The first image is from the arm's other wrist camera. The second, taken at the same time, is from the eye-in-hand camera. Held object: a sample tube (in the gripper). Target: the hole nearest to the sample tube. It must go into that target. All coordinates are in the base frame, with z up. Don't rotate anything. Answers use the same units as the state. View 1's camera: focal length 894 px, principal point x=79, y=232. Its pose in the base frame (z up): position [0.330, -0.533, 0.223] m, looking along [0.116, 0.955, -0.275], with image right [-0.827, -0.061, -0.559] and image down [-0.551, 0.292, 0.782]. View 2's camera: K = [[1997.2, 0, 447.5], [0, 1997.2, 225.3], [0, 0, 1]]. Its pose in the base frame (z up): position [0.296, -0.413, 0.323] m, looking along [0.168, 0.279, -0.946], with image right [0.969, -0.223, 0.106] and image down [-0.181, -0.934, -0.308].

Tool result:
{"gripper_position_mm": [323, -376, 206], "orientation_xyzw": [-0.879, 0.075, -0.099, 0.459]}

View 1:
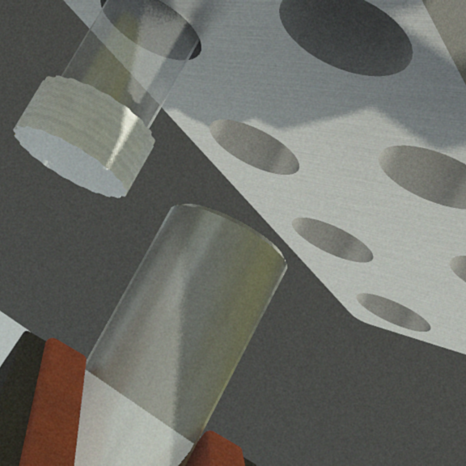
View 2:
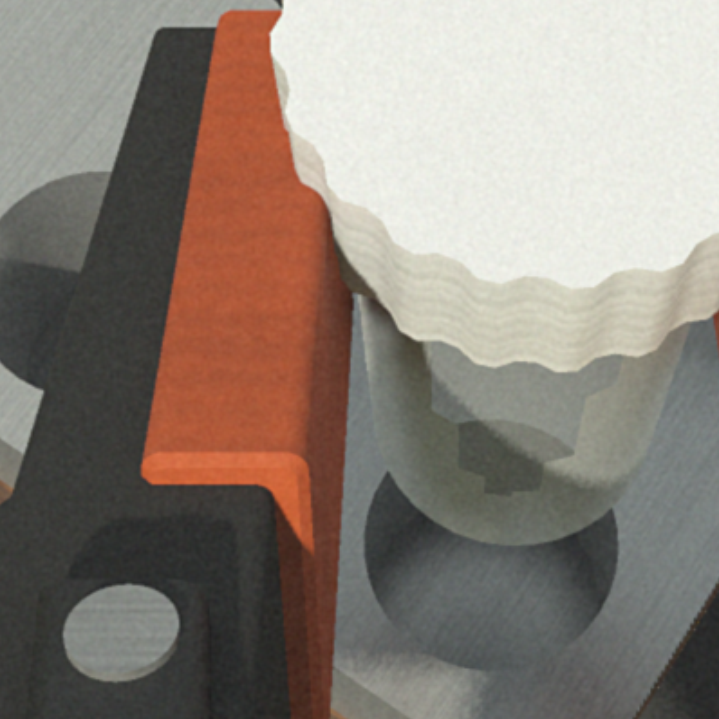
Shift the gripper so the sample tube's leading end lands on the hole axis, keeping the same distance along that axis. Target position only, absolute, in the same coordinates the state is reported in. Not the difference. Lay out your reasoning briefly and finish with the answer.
Now at [323, -376, 206]
Move by [-1, 0, 0]
x: 323 - 1 = 322
y: -376 + 0 = -376
z: 206 + 0 = 206
Answer: [322, -376, 206]
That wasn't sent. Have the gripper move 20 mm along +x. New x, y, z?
[343, -376, 206]
